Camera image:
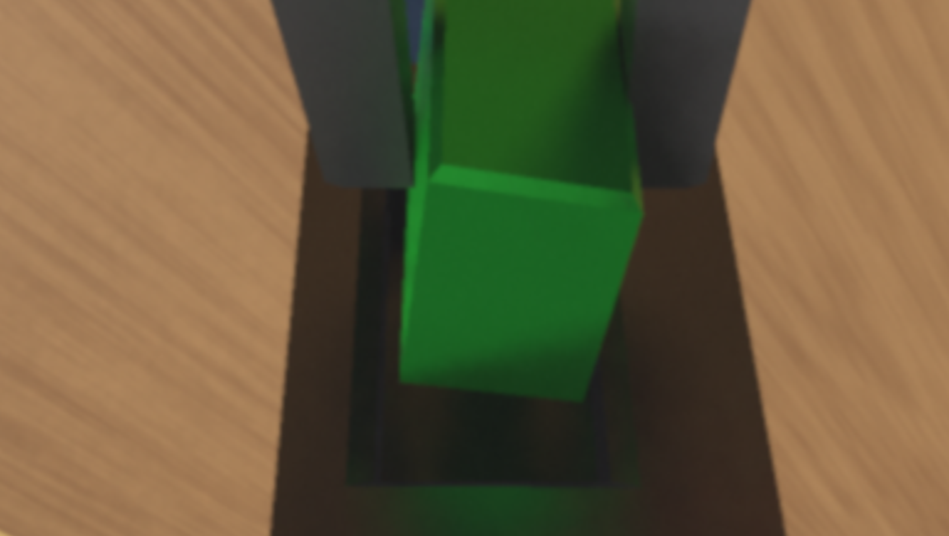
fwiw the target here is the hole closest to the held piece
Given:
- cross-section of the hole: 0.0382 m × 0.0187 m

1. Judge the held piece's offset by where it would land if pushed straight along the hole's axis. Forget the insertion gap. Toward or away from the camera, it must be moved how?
Toward the camera

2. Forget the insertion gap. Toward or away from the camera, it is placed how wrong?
Too far away from the camera

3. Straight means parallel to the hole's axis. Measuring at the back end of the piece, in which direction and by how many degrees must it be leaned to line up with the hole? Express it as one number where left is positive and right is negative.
+7°

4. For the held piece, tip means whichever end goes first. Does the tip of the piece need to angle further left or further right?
Further right

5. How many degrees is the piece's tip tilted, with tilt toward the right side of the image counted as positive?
-7°
